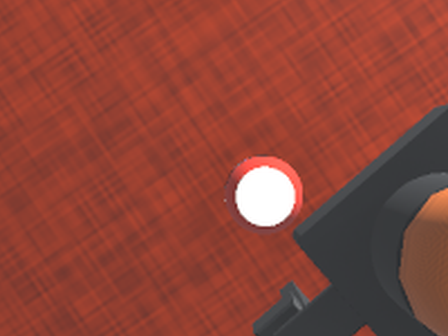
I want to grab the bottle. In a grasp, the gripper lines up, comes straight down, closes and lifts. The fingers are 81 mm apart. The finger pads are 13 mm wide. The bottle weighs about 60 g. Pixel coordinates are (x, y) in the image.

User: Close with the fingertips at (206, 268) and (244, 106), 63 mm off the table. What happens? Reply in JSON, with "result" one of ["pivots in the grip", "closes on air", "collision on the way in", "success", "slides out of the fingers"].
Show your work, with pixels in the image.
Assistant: Way in: clear.
The fingers overlap it by 21 mm from their tips.
They meet a corner or a slope.
That's too steep for friction to hold.
Answer: {"result": "slides out of the fingers"}
